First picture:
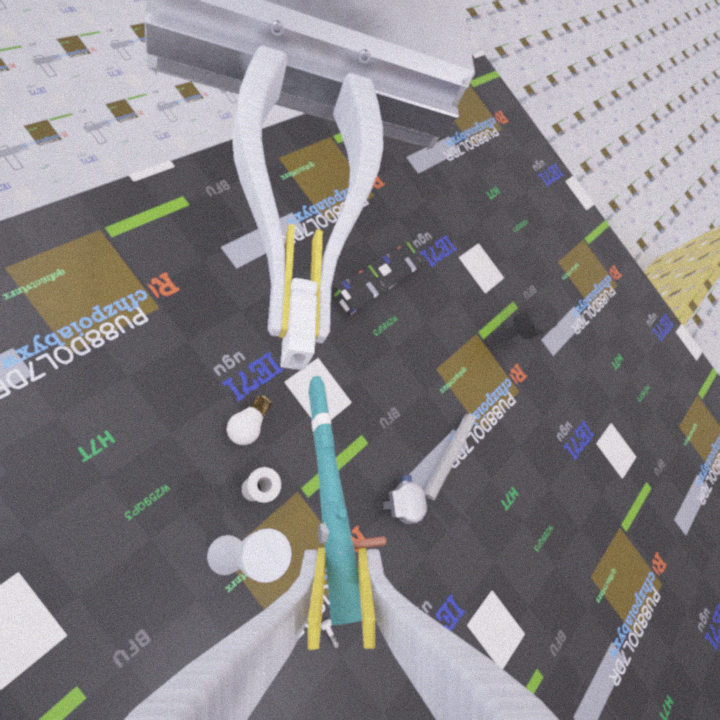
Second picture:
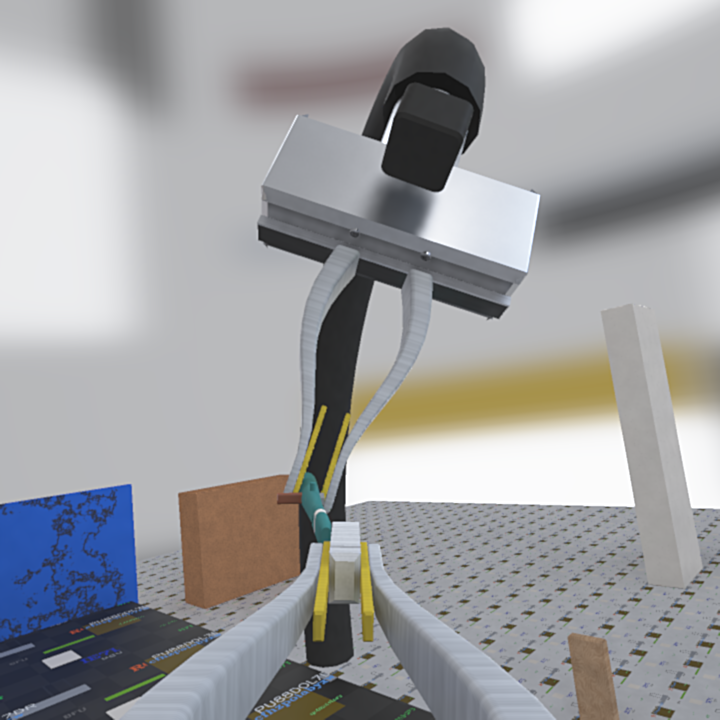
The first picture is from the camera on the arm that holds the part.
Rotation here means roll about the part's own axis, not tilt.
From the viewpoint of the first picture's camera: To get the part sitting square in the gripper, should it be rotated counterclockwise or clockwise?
Counterclockwise

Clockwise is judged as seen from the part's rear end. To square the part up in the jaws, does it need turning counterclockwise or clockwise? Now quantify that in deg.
17° counterclockwise

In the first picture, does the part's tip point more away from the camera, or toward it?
Away
